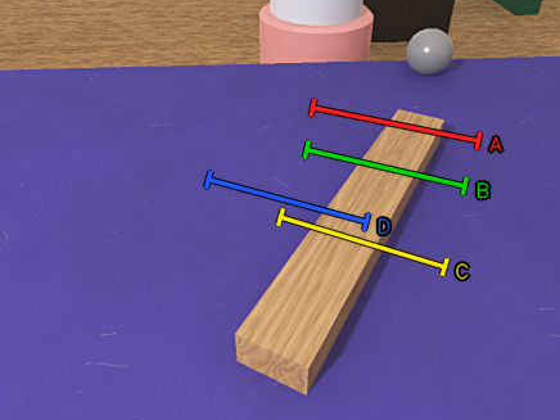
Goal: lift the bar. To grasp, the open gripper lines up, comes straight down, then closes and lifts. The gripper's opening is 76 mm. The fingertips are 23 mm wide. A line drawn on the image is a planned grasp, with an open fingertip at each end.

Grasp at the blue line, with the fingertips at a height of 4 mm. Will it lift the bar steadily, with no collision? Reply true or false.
false
